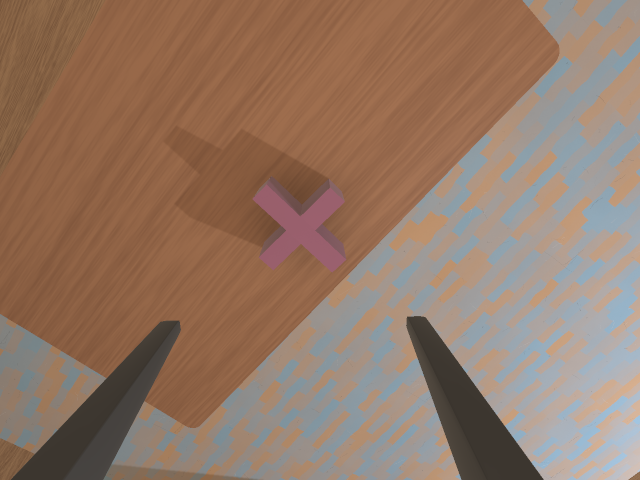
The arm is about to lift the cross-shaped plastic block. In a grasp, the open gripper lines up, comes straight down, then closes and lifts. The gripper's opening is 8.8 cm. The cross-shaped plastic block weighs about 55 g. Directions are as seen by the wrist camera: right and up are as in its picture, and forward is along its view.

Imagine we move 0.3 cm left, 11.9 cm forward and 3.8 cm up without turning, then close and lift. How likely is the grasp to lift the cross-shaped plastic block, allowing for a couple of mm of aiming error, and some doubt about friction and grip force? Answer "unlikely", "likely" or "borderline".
borderline

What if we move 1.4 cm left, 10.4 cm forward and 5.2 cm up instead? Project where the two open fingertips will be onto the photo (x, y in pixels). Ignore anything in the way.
(215, 211) and (349, 209)

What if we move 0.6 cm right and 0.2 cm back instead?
(193, 326) and (422, 322)

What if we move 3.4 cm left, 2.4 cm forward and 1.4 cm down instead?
(124, 343) and (319, 339)

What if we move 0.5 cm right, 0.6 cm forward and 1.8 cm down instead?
(197, 366) and (414, 362)
